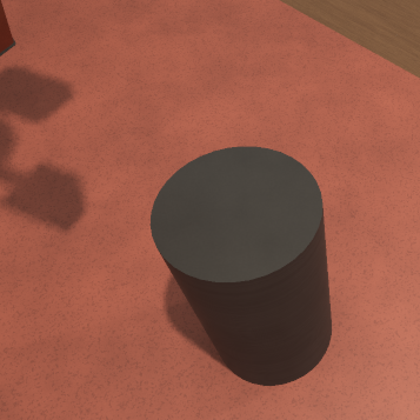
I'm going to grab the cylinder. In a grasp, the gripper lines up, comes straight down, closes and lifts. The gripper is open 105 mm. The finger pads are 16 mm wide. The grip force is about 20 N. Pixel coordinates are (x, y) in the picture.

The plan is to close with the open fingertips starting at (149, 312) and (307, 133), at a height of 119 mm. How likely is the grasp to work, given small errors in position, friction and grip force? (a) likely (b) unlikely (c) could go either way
c
